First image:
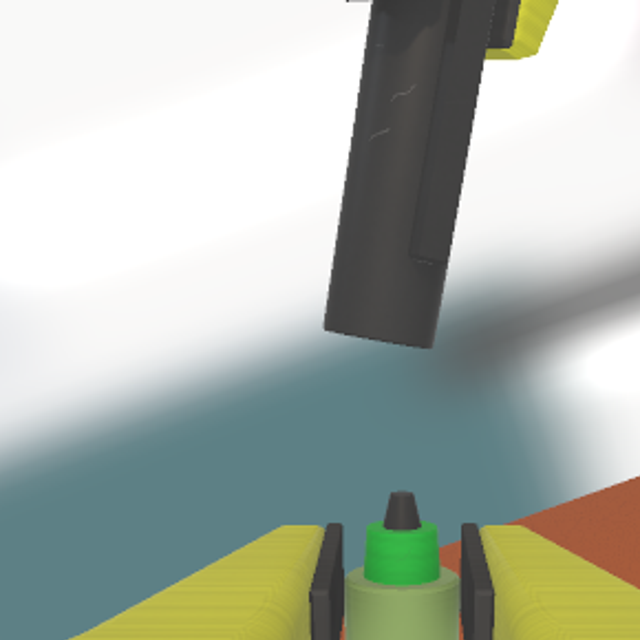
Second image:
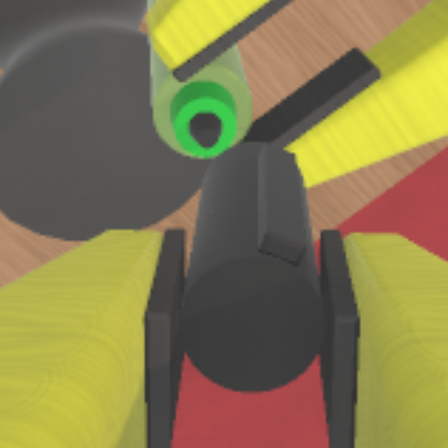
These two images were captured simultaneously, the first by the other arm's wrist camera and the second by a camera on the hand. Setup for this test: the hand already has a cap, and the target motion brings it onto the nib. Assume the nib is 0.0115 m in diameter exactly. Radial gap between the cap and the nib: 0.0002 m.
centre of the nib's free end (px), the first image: (402, 493)
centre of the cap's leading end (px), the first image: (377, 339)
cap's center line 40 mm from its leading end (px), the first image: (430, 18)
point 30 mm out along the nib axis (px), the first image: (402, 279)
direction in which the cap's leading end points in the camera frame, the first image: [-0.17, 0.96, 0.23]
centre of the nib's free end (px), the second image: (207, 138)
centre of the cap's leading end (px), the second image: (253, 192)
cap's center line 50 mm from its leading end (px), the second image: (252, 316)
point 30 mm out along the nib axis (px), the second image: (219, 215)
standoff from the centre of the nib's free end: 22 mm
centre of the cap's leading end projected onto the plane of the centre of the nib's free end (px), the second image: (241, 138)
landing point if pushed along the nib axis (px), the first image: (378, 498)
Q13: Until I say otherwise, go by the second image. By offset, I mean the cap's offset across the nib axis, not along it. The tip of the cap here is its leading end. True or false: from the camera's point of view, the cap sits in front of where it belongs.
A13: False
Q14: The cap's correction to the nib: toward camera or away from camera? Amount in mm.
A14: Toward camera, 1 mm.
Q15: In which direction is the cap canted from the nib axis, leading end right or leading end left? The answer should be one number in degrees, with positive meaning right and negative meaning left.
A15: +4
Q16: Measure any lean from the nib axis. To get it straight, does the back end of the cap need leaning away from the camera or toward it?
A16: Away from the camera
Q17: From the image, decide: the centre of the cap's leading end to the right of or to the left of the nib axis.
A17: right
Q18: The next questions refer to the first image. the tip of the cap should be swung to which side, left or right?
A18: right
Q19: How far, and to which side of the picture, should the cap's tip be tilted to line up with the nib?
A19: 10° to the right
